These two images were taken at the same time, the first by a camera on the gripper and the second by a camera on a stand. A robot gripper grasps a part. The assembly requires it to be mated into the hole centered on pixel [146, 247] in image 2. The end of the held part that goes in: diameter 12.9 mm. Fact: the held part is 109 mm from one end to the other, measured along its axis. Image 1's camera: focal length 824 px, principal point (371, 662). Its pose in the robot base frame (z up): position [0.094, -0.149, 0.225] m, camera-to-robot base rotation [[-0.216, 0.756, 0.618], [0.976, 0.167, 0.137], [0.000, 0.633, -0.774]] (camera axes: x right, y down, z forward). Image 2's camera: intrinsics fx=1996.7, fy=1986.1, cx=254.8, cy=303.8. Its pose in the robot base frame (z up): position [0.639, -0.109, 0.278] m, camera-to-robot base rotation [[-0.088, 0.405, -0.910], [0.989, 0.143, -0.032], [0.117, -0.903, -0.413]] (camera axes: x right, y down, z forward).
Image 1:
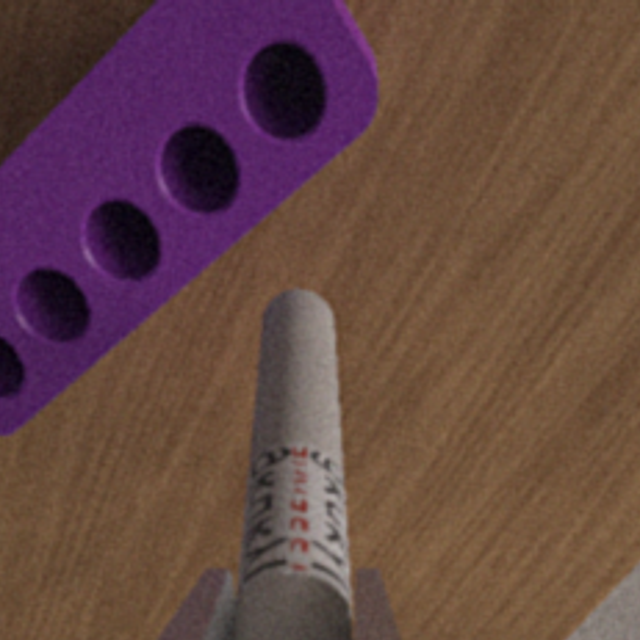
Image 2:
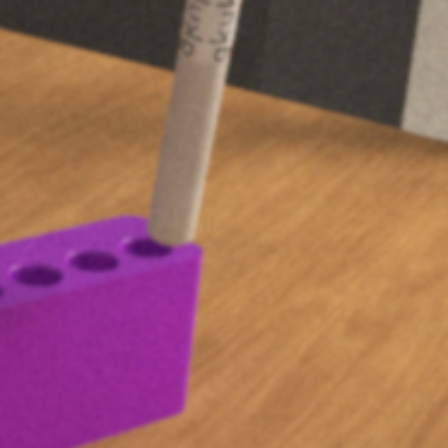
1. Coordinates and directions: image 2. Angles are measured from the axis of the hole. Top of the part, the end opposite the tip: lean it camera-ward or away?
Away

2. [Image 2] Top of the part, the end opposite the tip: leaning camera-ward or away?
Camera-ward

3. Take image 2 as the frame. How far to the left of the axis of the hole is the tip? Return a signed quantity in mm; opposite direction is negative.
-6

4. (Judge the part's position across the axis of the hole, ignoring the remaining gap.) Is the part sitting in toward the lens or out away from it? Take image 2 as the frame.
in

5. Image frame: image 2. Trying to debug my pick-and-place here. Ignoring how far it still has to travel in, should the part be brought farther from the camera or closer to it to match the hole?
Farther

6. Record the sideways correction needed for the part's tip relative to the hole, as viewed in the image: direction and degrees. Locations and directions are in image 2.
Right, 4°

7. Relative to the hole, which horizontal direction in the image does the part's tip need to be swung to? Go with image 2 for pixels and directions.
Right
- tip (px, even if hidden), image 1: (298, 323)
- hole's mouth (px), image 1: (283, 93)
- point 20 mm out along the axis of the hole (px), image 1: (272, 105)
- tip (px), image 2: (169, 235)
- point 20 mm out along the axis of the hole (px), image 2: (153, 183)
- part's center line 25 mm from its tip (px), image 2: (185, 153)
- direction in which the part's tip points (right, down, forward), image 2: [-0.18, 0.85, 0.49]
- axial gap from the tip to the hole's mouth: 18 mm
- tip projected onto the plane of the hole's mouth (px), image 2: (163, 295)
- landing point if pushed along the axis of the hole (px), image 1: (304, 294)
